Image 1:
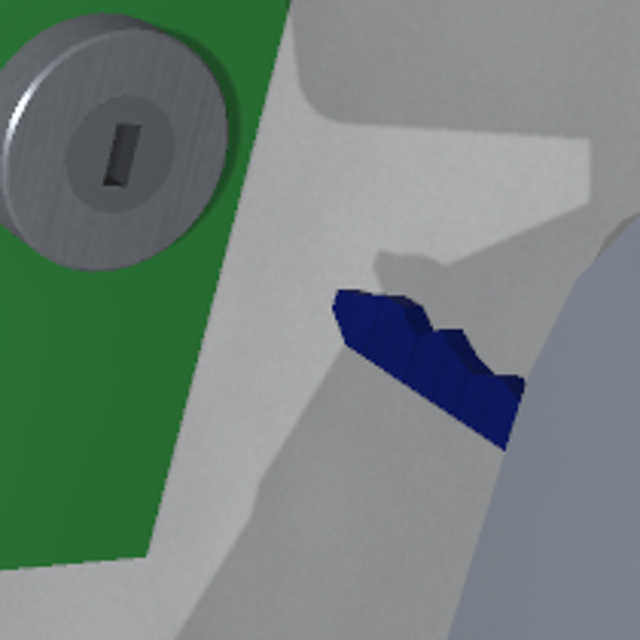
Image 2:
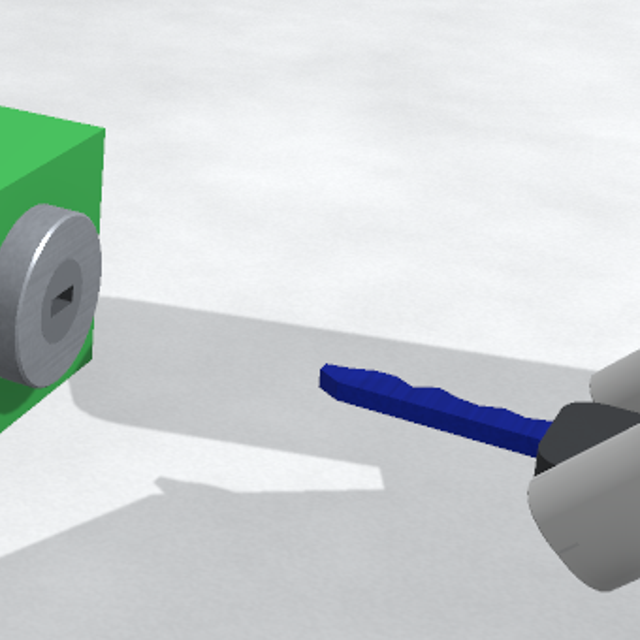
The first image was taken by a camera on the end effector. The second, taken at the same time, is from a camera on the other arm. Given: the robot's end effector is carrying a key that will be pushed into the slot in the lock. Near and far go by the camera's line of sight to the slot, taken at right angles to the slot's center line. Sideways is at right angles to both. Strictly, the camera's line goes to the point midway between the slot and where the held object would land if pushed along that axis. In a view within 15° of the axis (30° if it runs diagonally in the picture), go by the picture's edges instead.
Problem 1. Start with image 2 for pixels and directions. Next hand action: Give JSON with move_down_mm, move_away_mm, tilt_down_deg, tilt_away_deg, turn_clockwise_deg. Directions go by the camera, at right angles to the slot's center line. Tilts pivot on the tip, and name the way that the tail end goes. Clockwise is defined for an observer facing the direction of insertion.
{"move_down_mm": 0.0, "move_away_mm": 0.0, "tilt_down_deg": 0, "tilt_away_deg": 0, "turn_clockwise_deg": 0}
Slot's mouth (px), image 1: (122, 155)
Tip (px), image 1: (345, 299)
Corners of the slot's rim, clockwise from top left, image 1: (117, 122), (141, 125), (126, 187), (102, 185)
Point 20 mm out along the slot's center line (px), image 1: (235, 228)
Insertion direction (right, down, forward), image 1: [-0.70, -0.44, 0.57]
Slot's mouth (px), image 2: (61, 301)
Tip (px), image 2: (322, 375)
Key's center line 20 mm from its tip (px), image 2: (485, 421)
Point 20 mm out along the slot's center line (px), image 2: (196, 339)
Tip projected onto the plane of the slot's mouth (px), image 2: (61, 301)
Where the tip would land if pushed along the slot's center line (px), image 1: (122, 154)
